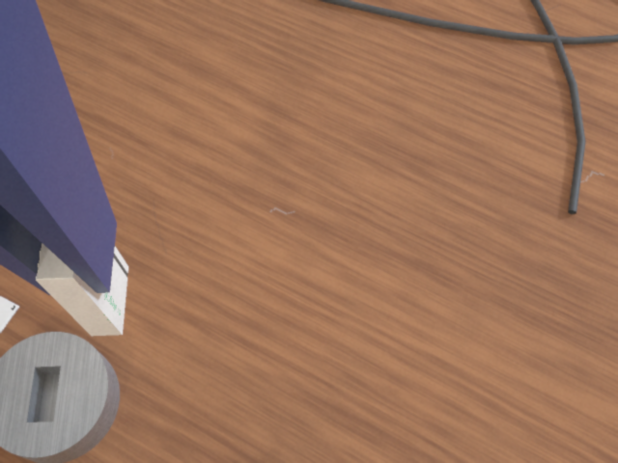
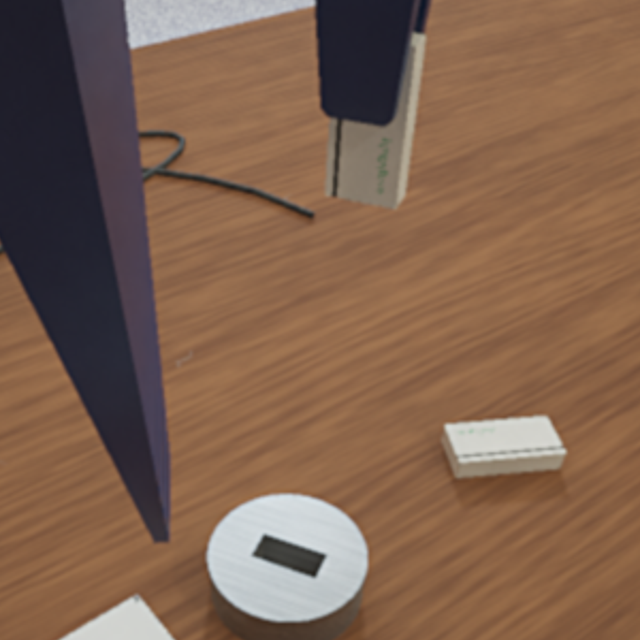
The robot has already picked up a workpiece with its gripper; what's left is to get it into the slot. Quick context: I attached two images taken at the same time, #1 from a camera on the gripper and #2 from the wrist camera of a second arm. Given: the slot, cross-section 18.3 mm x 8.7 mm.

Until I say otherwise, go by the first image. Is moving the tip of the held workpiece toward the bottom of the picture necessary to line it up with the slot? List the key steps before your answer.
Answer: Tip at [110, 300], slot at [43, 393]
Gap along the axis ≈ 78.5 mm
Pushed straight in, it lands at [177, 384]
Its miss has a component of 8.2 px toward the top of the picture
Scale that way ≈ 3.05 px/mm
Offset = 8.2 / 3.05 = 2.7 mm
Final answer: Yes
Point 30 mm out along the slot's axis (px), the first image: [6, 369]
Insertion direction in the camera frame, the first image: [0.03, 0.44, 0.90]
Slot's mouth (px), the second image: [289, 555]
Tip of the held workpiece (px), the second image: [364, 195]
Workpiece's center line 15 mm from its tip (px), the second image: [371, 129]
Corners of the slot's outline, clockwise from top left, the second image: [263, 532], [327, 554], [315, 579], [250, 556]
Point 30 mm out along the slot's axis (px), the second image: [291, 476]
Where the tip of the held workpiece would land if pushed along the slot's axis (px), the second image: [341, 445]

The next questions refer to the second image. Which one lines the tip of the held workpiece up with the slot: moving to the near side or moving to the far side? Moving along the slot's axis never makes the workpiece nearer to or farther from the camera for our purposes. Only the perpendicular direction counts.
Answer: Near side

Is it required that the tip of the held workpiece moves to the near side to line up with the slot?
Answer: Yes
